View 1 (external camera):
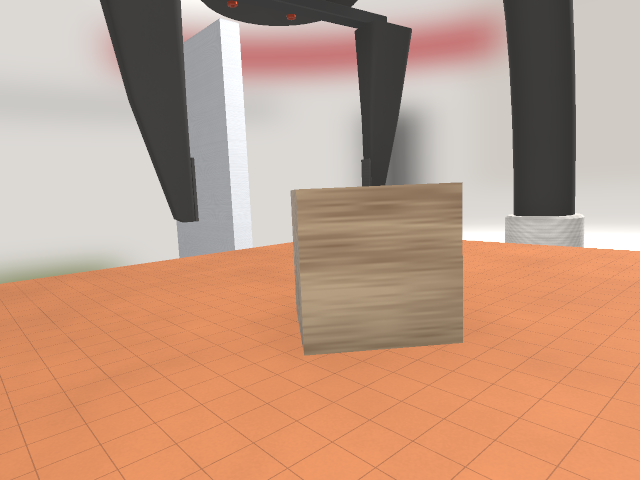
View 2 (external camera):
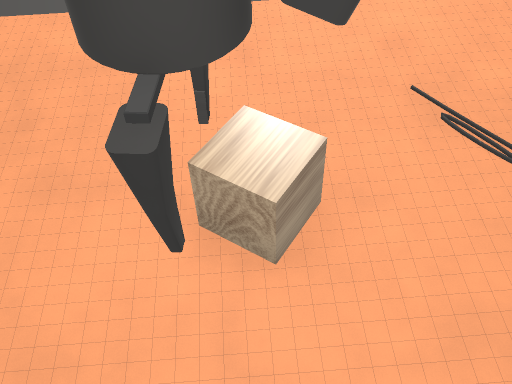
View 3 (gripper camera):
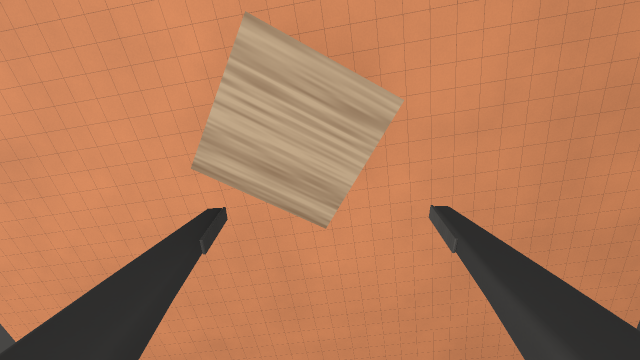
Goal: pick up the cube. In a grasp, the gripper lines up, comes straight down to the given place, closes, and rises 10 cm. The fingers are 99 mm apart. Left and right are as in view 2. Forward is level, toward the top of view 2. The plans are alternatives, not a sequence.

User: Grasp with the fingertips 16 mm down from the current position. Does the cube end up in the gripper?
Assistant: No

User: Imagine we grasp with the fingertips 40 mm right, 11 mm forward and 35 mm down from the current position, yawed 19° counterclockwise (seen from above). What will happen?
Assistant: It's held firmly, and lifts cleanly.

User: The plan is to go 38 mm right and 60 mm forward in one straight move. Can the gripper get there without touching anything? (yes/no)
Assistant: no

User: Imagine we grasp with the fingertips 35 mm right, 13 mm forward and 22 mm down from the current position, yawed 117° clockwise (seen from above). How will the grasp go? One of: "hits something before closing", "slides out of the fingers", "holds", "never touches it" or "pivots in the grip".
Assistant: holds

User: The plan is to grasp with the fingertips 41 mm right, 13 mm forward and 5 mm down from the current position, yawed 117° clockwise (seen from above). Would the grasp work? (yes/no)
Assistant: yes

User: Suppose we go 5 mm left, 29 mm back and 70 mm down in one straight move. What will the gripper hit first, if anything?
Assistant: The table

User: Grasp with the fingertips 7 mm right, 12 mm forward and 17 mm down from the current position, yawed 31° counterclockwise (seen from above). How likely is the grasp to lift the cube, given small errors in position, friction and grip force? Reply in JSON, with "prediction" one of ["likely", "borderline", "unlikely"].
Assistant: {"prediction": "unlikely"}

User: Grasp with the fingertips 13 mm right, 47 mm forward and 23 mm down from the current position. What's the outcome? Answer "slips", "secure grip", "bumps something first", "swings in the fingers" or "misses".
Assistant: bumps something first

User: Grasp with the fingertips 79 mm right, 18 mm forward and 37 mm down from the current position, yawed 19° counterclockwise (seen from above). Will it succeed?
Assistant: No.

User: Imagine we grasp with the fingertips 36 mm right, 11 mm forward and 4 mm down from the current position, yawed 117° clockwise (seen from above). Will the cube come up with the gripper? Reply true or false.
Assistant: true

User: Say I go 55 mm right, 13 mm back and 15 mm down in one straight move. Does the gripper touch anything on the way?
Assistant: Yes.

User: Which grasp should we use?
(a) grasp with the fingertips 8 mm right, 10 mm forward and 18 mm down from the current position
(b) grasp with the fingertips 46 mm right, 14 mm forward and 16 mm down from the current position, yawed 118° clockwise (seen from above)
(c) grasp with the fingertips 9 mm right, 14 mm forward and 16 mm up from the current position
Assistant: (b)
